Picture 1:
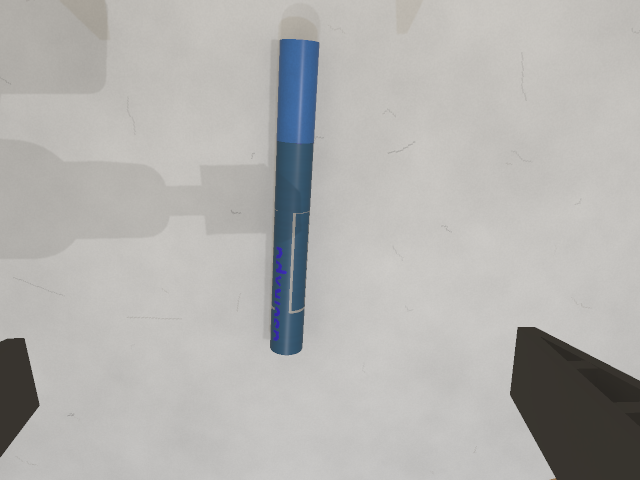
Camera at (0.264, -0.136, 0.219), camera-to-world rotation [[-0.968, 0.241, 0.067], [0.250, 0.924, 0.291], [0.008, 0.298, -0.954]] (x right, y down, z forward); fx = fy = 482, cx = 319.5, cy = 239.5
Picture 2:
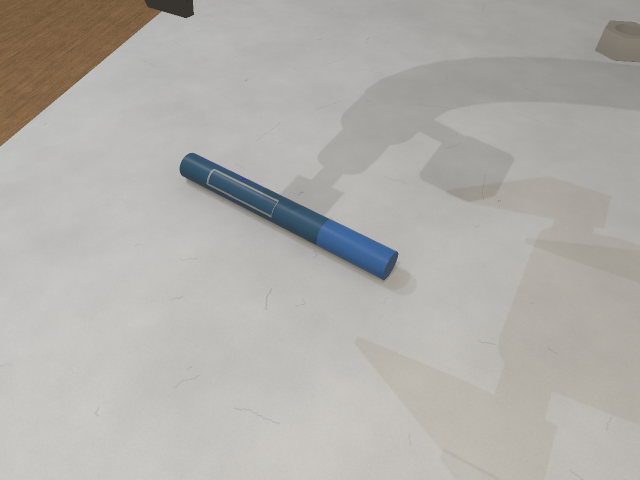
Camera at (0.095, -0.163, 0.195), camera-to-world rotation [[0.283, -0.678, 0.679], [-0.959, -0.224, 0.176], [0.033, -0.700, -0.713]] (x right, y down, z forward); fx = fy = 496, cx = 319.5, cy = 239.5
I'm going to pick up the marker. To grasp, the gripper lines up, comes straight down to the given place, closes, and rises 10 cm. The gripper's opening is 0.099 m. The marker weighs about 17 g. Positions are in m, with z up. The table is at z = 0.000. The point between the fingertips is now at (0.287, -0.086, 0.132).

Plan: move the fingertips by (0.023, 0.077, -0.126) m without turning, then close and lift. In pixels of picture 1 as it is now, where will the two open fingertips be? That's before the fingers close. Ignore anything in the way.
(195, 370) and (390, 366)

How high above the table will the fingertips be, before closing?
0.006 m

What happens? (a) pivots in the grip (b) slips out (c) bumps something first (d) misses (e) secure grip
d
